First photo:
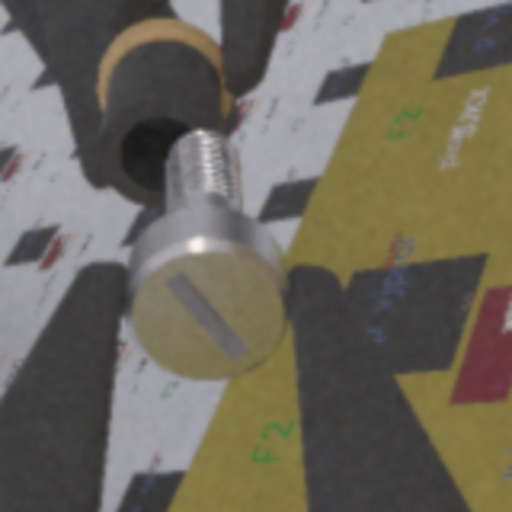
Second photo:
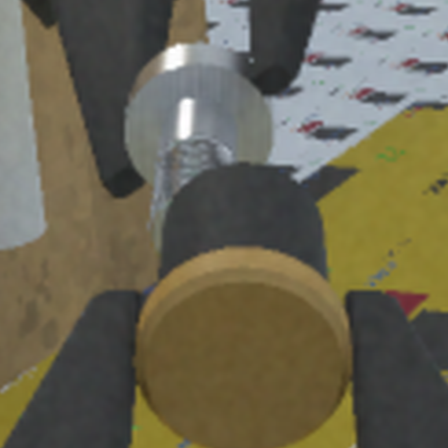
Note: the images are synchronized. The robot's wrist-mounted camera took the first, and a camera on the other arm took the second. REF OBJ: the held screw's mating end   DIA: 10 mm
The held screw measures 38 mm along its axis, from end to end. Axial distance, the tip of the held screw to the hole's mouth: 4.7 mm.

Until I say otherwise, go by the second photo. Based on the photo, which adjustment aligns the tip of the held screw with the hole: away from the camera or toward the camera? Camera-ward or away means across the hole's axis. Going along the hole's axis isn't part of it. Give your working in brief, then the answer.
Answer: The second photo: tip at (192, 235), hole at (243, 234)
The first photo: tip at (204, 161), hole at (161, 154)
Let g be the gap along the axis, d the offset away from the second photo's camera, and s the offset to the right in the second photo
s ≈ -5.5 mm
In the second photo it looks -0.1 mm out along the axis: 0.45 g - 0.89 d - 0.03 s = -0.1
In the first photo it looks 0.5 mm out along the axis: 0.43 g + 0.67 d + 0.6 s = 0.5
Solving: g = 4.7 mm, d = 2.7 mm
=> Toward
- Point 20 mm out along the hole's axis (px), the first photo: (156, 222)
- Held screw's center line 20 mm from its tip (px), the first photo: (205, 235)
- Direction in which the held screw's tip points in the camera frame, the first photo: [-0.01, -0.43, 0.90]
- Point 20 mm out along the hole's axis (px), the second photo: (242, 157)
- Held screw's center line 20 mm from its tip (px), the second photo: (197, 163)
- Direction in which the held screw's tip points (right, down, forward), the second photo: [0.00, 0.39, -0.92]
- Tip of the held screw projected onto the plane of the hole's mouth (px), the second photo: (191, 254)
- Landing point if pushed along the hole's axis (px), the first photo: (204, 146)

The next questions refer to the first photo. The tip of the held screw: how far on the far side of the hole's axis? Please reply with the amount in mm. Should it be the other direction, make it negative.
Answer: -1.5
